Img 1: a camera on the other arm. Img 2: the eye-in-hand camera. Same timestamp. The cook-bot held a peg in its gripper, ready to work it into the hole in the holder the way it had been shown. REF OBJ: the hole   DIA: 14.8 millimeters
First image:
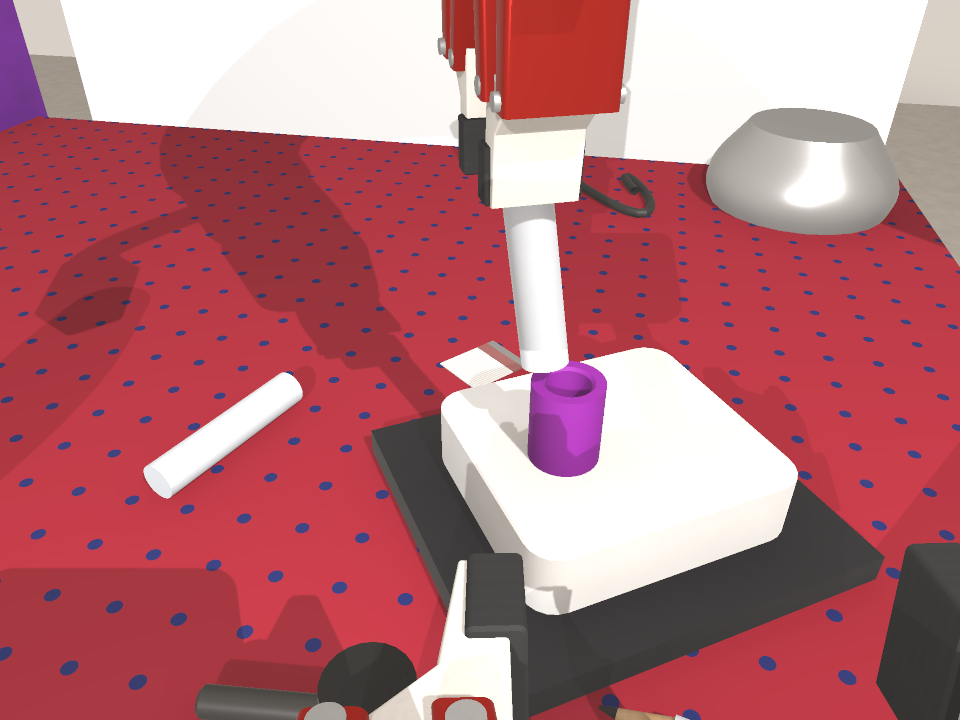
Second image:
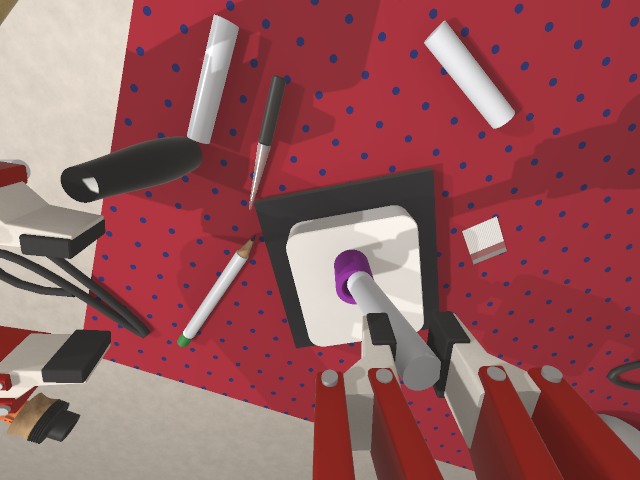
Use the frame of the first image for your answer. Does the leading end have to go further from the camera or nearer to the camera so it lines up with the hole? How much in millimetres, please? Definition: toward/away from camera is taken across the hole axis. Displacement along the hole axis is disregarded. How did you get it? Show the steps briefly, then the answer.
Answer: The first image: leading end at [545, 362], hole at [568, 381]
The second image: leading end at [359, 283], hole at [355, 287]
Let g be the gap along the axis, d the offset away from the first image's camera, and s the offset to the right in the first image
s ≈ -7.8 mm
In the first image it looks 5.1 mm out along the axis: 0.82 g + 0.57 d + 0.01 s = 5.1
In the second image it looks 2.8 mm across the axis (right is positive): 0.86 d - 0.51 s = 2.8
Solving: g = 7.3 mm, d = -1.4 mm
=> further, 1.4 mm

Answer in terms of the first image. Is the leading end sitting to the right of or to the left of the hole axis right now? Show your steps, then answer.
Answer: Leading end at [545, 362], hole at [568, 381]
Gap along the axis ≈ 7.3 mm
Pushed straight in, it lands at [543, 382]
Its miss has a component of 24.9 px to the left
Scale that way ≈ 3.21 px/mm
Offset = 24.9 / 3.21 = 7.8 mm
=> left

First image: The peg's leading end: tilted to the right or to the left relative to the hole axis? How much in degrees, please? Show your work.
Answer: Leading end at [545, 362]
30 mm back along its center line: [535, 269]
If it were straight, that would be at [550, 275]
The difference has a component of 15.9 px to the left
At about 3.46 px/mm, that's 15.9 / 3.46 = 4.6 mm
Its tail end leans asin(4.6 / 30) = 9° that way, so its leading end points to the right
=> right, 9°

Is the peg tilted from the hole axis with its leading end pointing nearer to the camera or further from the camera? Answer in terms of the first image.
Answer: nearer
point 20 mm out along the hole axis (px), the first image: [573, 326]
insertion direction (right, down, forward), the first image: [0.00, 0.84, 0.55]
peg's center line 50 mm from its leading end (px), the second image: [396, 335]
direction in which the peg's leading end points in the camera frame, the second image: [-0.18, -0.29, 0.94]
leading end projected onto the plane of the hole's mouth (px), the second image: [358, 276]

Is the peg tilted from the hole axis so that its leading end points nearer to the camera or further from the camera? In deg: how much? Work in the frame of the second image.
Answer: further, 3°
